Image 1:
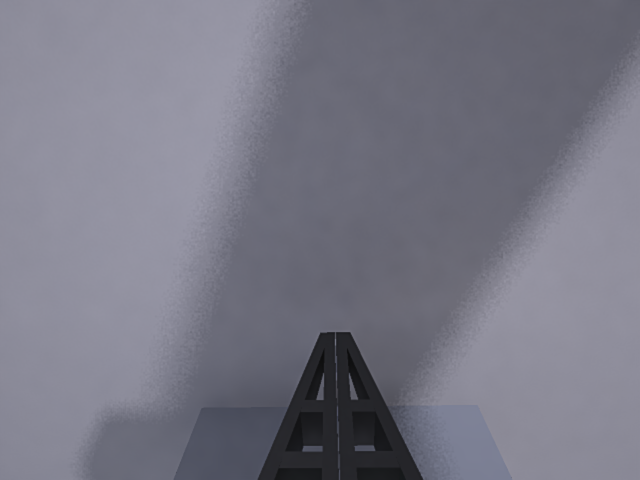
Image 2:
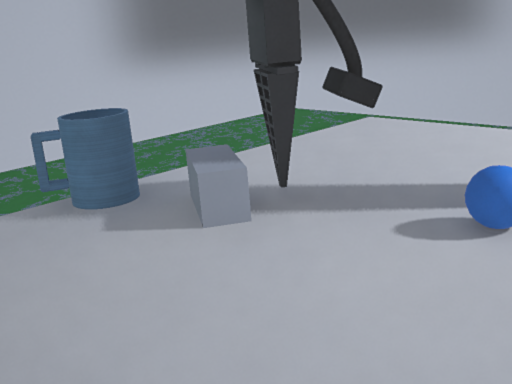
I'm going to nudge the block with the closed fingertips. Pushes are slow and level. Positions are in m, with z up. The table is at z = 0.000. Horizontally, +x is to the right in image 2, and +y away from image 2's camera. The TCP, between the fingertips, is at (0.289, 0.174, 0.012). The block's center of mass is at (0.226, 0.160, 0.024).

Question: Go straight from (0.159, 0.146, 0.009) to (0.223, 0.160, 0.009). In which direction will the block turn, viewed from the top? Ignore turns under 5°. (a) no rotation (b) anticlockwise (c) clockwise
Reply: a
